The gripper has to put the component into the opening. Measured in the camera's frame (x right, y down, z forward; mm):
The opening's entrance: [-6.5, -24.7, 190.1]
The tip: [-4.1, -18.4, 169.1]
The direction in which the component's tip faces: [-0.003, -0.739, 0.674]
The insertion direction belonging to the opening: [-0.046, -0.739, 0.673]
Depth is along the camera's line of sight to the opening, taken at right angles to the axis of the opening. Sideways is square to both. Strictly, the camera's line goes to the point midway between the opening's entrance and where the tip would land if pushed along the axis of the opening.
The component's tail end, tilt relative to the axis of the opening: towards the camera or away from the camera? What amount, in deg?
towards, 0.1°

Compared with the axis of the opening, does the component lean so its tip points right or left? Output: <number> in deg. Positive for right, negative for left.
2.4

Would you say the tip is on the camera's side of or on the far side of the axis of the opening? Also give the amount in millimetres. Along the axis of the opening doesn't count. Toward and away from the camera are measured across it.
camera's side, 11 mm

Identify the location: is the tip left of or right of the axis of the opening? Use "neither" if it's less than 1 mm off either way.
right
